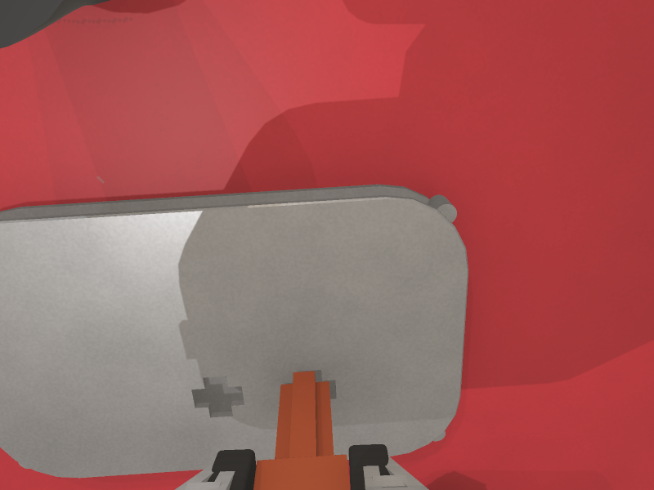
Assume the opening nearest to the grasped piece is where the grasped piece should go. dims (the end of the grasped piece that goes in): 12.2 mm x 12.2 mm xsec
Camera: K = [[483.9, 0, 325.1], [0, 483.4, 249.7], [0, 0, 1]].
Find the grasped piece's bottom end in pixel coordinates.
(305, 390)

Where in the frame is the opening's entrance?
(311, 391)

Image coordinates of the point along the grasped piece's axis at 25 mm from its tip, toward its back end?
(305, 469)

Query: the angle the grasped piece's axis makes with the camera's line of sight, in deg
38.8 deg

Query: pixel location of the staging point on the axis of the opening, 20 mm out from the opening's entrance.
(311, 450)

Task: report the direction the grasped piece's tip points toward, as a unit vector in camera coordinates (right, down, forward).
[-0.03, -0.38, 0.92]

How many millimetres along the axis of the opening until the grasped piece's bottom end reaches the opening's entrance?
1.6 mm

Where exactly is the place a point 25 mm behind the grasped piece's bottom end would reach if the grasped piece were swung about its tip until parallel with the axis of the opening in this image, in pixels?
(305, 469)

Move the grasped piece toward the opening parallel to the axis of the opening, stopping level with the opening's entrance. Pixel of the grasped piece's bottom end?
(305, 386)

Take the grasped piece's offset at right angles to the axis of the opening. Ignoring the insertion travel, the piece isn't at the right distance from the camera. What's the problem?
It's too close to the camera.

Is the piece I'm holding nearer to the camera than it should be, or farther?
It's nearer than it should be.

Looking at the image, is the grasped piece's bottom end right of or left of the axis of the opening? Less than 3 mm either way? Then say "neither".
neither

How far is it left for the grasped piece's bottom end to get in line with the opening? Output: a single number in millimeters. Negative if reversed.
-1.4

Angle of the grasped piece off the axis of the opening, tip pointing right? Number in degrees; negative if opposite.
0.0

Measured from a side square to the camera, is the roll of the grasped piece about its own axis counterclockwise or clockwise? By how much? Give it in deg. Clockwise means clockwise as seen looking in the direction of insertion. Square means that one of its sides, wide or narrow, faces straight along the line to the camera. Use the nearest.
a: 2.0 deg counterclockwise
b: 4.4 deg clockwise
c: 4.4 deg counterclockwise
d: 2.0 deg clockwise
c

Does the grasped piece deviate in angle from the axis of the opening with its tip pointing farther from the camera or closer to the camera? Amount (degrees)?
0.0 deg
